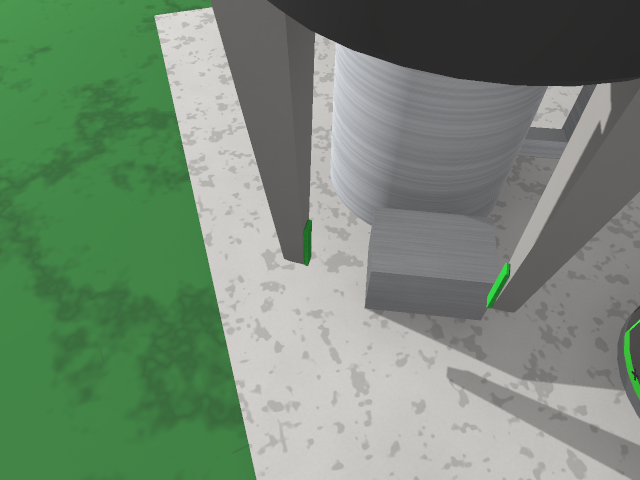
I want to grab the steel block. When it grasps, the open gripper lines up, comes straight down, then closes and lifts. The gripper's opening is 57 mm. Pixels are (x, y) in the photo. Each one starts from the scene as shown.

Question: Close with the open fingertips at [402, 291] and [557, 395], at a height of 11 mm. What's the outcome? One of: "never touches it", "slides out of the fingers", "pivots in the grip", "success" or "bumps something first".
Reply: bumps something first

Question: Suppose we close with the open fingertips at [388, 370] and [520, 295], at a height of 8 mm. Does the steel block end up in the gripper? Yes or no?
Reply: No

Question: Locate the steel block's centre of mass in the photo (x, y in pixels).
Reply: [427, 263]
